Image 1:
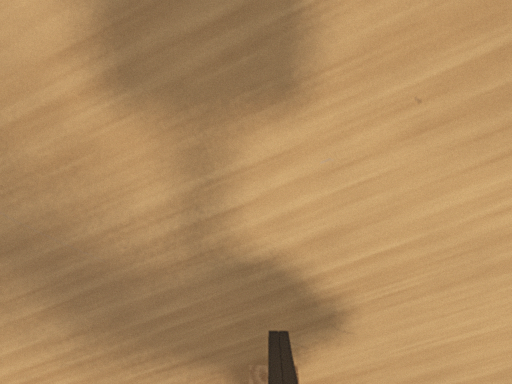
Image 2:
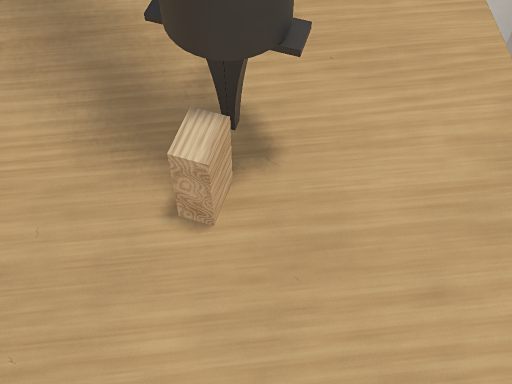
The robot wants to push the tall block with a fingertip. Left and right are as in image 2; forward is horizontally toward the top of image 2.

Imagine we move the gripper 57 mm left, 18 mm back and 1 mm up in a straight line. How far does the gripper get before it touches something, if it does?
All the way
